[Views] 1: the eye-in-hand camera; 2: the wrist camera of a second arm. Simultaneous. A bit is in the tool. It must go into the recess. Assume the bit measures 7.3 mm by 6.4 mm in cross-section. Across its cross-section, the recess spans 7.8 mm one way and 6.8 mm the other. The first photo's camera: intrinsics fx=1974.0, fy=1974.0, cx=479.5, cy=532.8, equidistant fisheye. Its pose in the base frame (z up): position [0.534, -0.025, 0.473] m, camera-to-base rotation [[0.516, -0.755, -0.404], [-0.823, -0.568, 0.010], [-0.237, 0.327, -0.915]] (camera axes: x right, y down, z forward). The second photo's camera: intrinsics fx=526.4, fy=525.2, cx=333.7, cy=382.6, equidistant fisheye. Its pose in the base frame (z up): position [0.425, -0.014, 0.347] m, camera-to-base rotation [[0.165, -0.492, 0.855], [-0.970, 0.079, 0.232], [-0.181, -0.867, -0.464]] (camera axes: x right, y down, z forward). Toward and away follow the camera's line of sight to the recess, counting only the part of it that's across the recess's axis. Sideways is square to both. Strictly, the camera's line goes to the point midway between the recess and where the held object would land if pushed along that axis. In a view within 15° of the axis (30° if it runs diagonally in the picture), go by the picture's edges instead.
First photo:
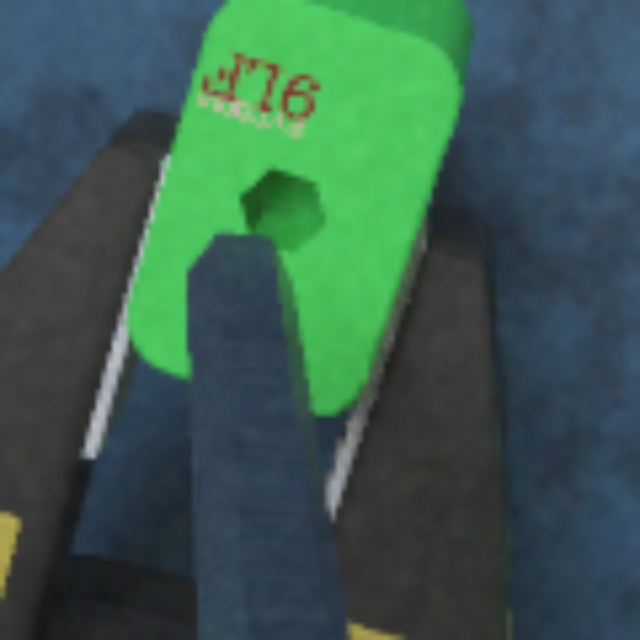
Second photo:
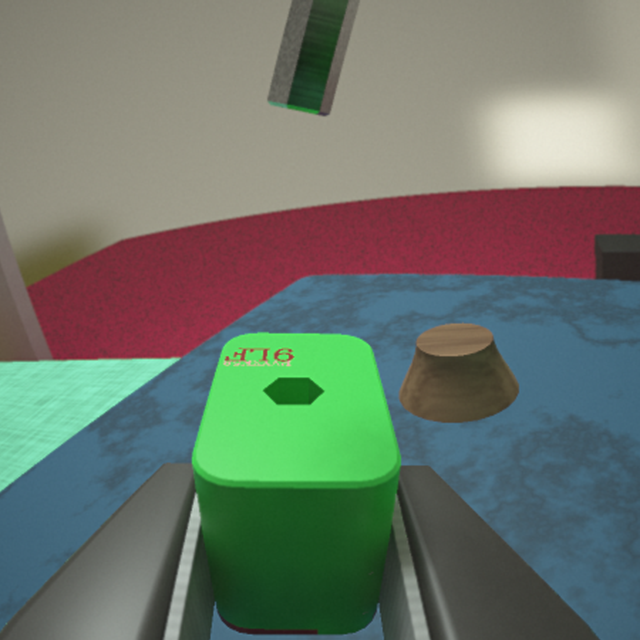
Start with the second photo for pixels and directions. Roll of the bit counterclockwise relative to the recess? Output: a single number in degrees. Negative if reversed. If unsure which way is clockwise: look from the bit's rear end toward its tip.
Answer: 9.2

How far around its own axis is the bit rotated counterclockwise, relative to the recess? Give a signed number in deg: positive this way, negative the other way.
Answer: 9.2

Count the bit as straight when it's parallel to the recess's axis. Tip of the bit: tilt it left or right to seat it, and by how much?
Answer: Right by 11.1°

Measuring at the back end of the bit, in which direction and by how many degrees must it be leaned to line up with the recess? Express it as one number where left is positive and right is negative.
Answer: +11.1°

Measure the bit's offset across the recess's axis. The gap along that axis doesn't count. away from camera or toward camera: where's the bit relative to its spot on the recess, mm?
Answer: away from camera, 5.5 mm

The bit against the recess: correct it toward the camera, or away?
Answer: toward the camera
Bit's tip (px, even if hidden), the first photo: (239, 275)
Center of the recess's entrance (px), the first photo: (282, 211)
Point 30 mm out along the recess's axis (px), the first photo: (227, 332)
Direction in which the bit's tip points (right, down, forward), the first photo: [-0.14, -0.49, 0.86]
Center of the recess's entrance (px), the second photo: (293, 390)
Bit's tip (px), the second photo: (298, 110)
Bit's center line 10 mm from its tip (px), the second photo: (318, 28)
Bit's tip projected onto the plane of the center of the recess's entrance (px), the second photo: (292, 369)
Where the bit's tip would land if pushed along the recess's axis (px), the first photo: (298, 151)

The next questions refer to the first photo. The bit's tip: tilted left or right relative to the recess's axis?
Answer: Left

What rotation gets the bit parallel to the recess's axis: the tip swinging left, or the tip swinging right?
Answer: Right

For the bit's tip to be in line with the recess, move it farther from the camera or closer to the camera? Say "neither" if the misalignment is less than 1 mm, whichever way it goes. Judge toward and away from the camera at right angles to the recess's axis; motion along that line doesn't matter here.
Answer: Farther

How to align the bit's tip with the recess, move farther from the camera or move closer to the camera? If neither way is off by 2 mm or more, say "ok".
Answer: Farther
